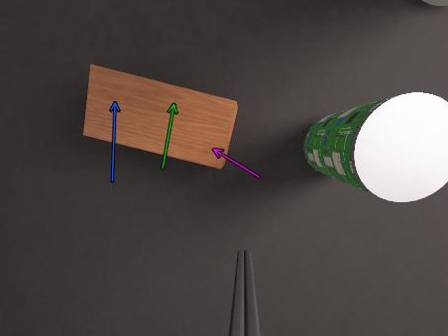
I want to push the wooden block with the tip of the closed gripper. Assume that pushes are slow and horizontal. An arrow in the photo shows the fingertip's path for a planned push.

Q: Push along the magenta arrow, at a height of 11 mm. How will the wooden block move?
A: It slides along with almost no turn.
